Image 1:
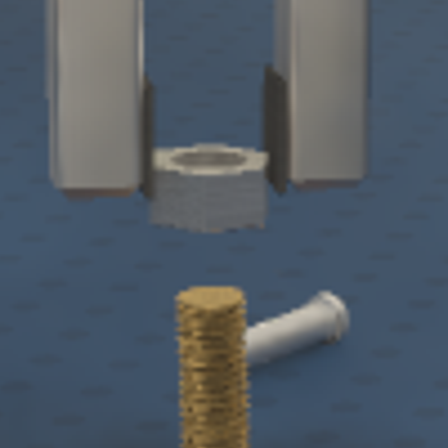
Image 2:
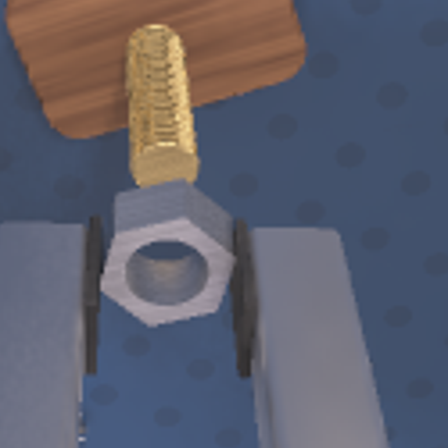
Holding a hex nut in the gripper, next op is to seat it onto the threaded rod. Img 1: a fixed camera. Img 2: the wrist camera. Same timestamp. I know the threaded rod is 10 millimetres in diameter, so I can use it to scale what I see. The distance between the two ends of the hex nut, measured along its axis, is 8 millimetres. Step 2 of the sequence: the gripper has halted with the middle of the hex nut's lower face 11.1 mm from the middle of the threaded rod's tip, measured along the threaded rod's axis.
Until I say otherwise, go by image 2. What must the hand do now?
Swing the hex nut's tail end 2° to the right, pivoting on its leading end. Move the hex nut 0.6 mm to the right and 1.7 mm nearer to the camera. Then guide it straight on.
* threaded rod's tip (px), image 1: [210, 295]
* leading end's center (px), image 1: [209, 217]
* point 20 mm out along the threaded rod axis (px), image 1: [206, 160]
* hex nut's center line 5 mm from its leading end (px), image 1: [209, 183]
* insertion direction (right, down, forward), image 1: [0.01, 0.97, 0.24]
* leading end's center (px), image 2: [165, 230]
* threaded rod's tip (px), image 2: [165, 170]
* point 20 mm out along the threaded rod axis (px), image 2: [173, 264]
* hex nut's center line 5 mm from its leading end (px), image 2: [166, 255]
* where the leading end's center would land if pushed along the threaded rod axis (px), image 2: [162, 180]
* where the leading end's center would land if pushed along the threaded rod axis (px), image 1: [211, 291]
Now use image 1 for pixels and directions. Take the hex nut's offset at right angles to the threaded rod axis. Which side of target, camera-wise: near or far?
Far.
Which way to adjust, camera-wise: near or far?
Near.
